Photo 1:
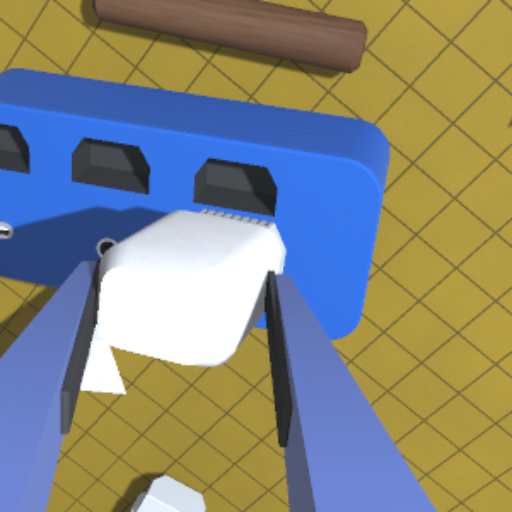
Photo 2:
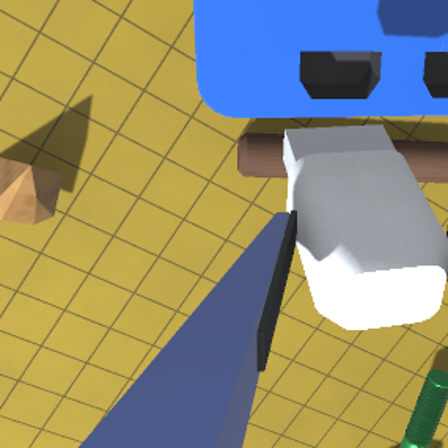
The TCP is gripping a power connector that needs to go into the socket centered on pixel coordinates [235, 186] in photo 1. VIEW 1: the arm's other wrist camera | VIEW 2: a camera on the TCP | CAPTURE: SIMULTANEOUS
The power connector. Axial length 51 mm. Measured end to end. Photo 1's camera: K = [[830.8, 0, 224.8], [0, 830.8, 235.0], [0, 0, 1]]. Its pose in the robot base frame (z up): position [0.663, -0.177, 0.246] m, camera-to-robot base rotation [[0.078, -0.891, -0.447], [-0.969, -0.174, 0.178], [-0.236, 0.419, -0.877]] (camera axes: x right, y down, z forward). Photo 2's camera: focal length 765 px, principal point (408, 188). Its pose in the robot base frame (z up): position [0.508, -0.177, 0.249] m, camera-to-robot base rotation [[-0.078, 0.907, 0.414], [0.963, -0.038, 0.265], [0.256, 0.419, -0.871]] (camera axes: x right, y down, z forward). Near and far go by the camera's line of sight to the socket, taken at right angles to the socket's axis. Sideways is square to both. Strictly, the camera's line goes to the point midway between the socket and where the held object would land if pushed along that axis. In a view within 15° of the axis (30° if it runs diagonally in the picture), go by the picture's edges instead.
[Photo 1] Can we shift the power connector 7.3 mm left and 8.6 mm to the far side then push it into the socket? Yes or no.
No. Tilt the power connector's back end 8 degrees right and 9 degrees to the far side, pivoting on its tip. Then make that move, and slide it straight in.
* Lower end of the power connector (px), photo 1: (235, 245)
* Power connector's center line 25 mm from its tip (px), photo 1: (201, 275)
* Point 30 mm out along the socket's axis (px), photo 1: (208, 230)
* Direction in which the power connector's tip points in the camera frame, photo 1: [0.28, -0.23, 0.93]
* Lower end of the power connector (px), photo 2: (332, 151)
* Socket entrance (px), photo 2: (340, 75)
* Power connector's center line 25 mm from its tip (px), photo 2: (358, 215)
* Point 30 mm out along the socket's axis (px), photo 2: (361, 109)
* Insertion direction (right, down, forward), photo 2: [-0.26, -0.42, 0.87]
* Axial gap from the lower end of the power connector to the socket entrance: 45.0 mm
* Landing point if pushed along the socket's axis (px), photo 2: (305, 92)
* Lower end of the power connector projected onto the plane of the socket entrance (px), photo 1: (272, 174)
